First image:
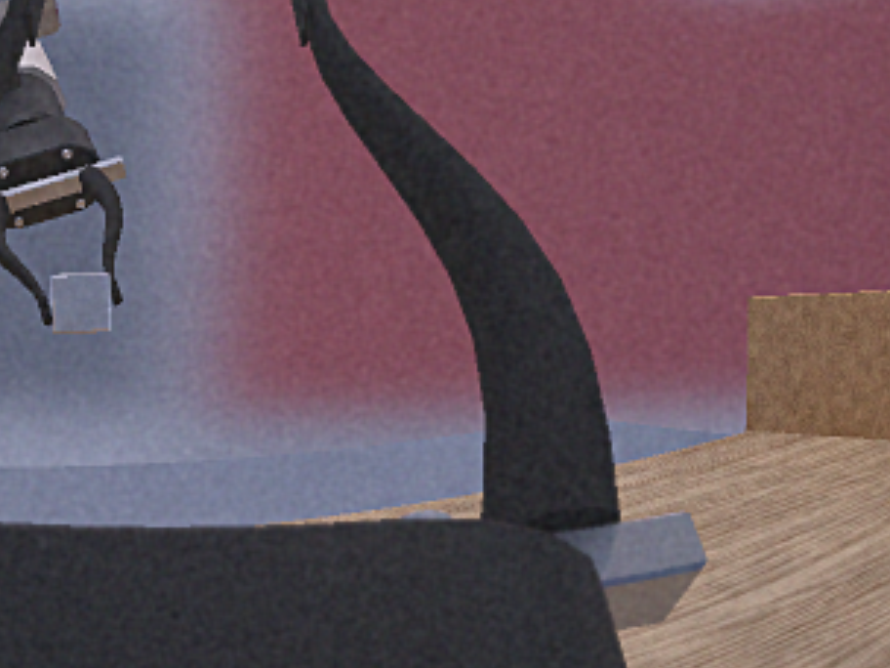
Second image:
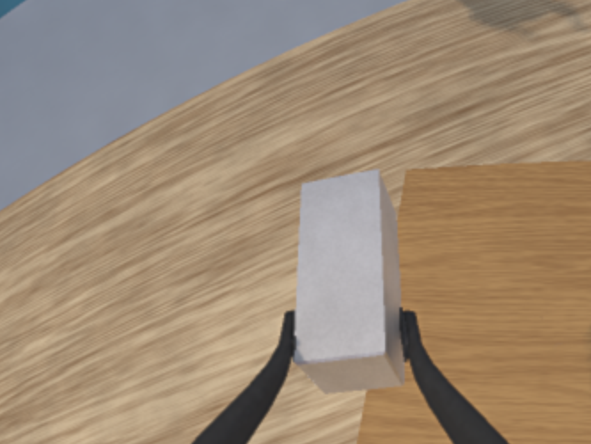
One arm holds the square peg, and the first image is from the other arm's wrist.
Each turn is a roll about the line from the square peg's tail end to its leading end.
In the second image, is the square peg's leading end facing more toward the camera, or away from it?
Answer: Away
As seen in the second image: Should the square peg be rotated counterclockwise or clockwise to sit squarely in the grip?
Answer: Clockwise
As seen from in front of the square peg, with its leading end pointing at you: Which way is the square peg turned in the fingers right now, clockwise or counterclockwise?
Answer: Clockwise
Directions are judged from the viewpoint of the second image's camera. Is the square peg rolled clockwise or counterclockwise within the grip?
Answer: Counterclockwise
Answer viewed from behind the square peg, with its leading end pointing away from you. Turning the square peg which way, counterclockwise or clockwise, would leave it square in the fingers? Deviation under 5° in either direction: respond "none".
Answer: Clockwise
